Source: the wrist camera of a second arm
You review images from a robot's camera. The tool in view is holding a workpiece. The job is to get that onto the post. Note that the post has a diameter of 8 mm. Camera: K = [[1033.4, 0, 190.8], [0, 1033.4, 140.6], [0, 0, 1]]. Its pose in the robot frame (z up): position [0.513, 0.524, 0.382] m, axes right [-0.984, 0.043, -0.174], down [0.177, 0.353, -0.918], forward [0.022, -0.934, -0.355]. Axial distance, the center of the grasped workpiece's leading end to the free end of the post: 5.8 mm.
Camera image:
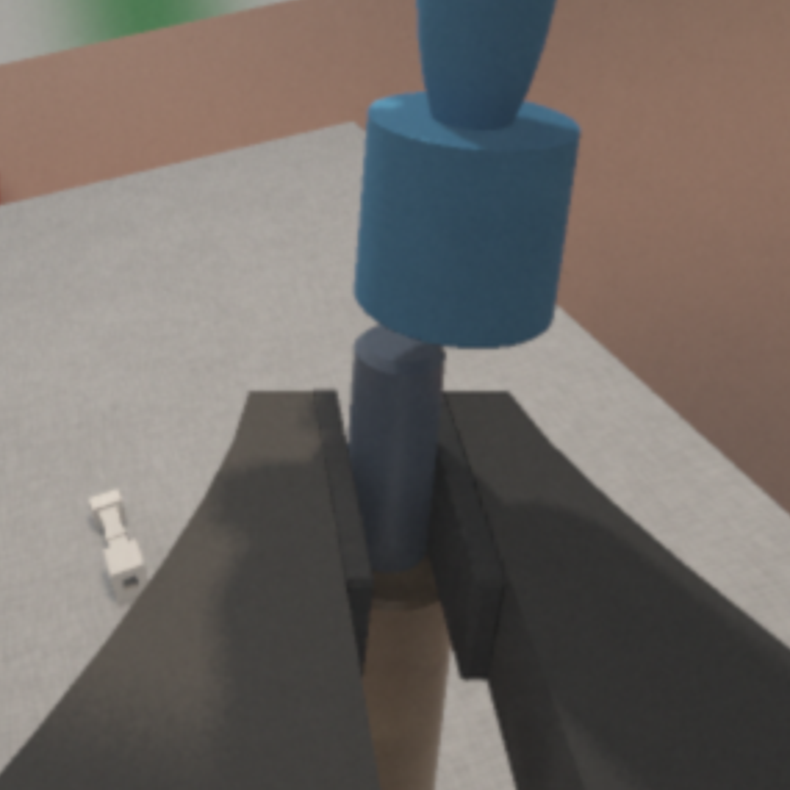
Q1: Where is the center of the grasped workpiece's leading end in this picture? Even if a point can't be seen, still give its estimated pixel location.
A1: (451, 302)

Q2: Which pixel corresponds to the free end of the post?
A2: (400, 341)

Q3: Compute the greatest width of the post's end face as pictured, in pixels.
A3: 74

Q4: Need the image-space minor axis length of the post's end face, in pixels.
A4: 38

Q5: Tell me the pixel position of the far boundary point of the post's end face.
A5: (402, 323)

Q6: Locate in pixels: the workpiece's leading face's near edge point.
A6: (449, 349)

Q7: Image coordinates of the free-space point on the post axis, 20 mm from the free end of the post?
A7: (417, 128)

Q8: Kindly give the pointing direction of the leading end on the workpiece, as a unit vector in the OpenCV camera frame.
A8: [-0.02, 0.95, 0.31]

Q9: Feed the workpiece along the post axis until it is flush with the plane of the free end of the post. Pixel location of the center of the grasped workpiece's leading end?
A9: (445, 363)

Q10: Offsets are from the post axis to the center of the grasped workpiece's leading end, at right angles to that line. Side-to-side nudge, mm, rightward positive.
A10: -3.9 mm

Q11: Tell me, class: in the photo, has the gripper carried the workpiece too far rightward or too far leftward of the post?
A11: It has carried it too far rightward.

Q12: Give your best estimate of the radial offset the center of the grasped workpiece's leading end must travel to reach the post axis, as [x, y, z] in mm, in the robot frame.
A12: [3.0, -3.5, 0.5]

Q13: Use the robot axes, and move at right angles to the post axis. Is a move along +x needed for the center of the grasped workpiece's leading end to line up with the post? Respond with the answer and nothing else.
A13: Yes

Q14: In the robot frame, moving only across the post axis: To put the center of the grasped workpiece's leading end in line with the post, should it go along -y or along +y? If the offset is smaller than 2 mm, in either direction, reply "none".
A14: -y

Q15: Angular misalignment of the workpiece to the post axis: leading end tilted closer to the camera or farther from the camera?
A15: Closer

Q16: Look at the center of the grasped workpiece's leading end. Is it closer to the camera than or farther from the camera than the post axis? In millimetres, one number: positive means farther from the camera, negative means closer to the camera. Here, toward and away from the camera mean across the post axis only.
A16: -2.5

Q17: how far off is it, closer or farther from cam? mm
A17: closer, 2.5 mm

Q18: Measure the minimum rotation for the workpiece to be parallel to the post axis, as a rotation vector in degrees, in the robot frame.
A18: [-3, 1, 0]

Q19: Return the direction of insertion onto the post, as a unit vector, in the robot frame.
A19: [0.17, 0.00, -0.98]
